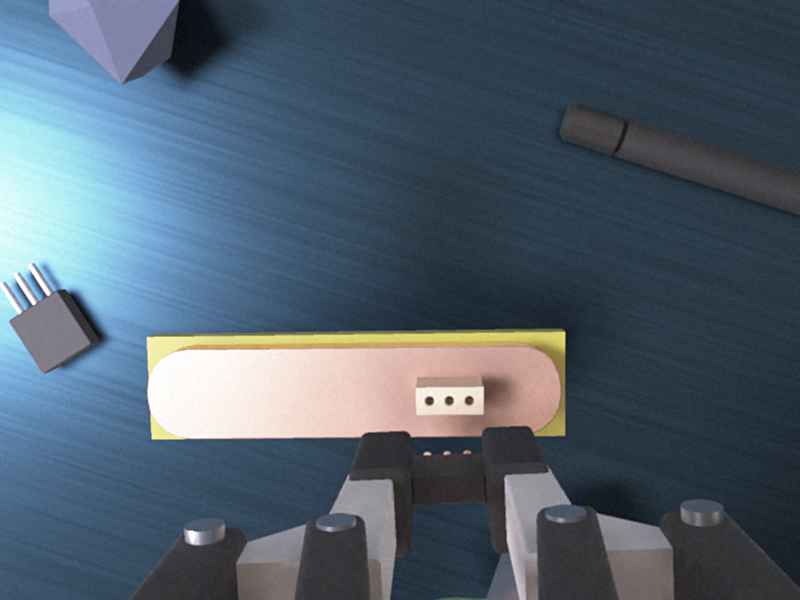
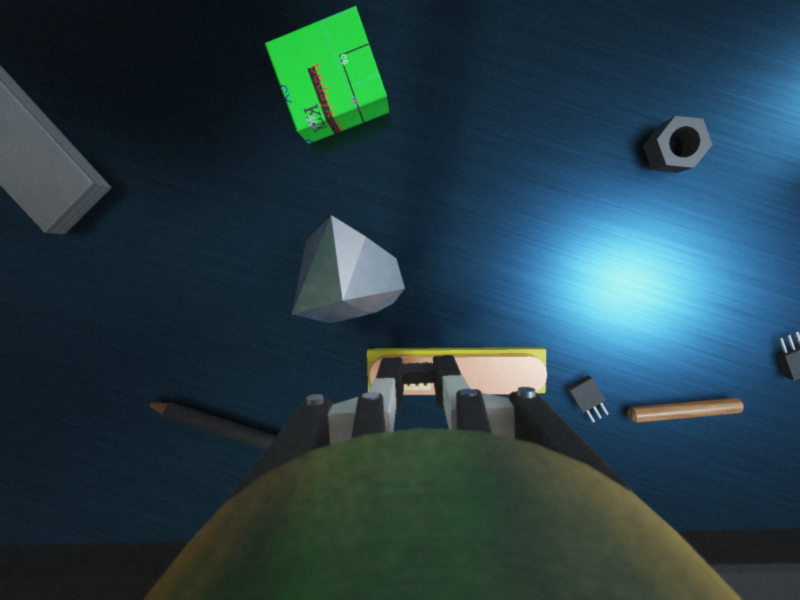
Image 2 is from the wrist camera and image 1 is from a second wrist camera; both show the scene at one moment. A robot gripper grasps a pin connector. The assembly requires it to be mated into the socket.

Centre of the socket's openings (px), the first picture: (449, 401)
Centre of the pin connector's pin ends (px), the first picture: (447, 455)
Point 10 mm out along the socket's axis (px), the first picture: (450, 414)
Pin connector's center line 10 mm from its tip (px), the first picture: (448, 472)
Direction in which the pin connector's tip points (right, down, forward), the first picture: [0.04, -0.11, 0.99]
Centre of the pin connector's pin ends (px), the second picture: (417, 363)
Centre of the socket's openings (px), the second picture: (416, 384)
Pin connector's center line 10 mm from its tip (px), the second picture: (418, 370)
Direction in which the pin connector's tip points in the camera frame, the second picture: [0.04, -0.11, 0.99]
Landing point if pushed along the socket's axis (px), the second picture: (417, 362)
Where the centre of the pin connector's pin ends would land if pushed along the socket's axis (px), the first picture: (447, 452)

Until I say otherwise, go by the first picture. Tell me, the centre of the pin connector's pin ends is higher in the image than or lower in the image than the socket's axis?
Lower

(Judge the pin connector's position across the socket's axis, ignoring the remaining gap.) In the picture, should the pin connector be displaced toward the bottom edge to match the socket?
No

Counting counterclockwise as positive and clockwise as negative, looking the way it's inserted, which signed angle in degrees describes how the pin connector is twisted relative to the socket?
2°

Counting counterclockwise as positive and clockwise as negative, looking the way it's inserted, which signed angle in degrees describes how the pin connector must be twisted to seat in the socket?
-2°
